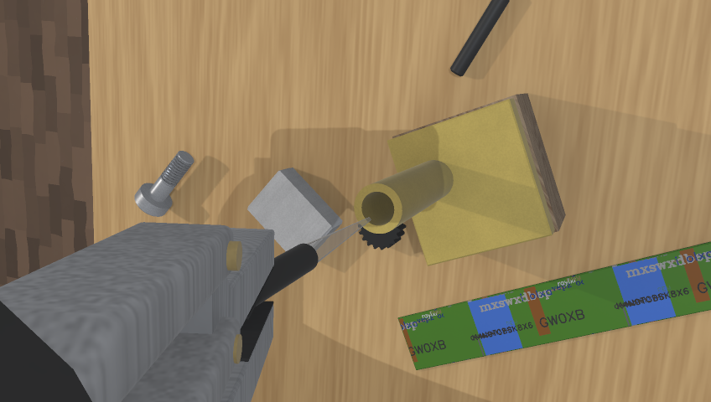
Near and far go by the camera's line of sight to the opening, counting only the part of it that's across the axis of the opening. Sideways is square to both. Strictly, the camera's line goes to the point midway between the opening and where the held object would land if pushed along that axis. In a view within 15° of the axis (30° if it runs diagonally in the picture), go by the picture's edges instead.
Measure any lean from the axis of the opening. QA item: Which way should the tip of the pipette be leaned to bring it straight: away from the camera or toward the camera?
The tip should be leaned 2° away from the camera.

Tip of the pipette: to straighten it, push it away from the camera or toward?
Away

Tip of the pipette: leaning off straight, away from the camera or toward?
Toward

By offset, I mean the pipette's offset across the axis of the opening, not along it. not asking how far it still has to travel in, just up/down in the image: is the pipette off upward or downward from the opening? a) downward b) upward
a
